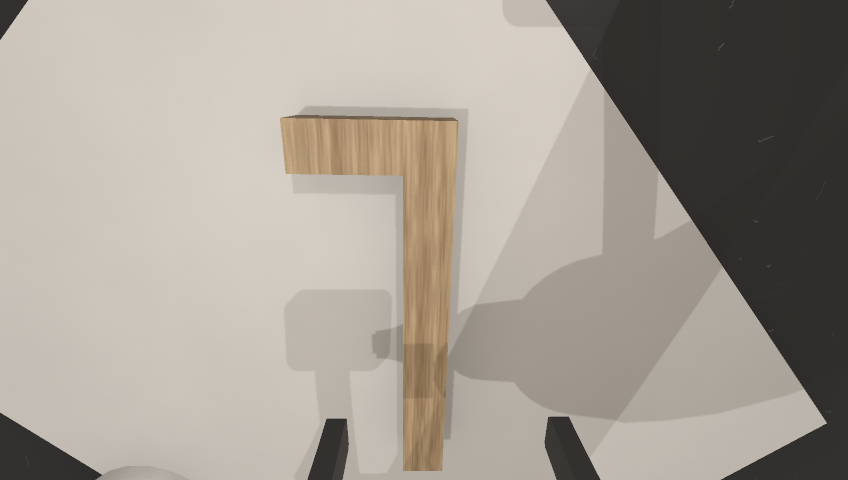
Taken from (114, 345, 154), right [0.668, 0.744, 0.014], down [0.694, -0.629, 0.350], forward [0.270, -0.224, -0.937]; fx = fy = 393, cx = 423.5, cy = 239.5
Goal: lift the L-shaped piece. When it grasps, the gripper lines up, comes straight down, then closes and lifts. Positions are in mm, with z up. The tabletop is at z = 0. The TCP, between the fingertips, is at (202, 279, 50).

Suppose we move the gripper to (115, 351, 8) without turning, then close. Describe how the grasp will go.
The fingers miss it, and close on air.

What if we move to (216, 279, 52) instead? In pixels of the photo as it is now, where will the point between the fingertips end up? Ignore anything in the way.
(474, 458)
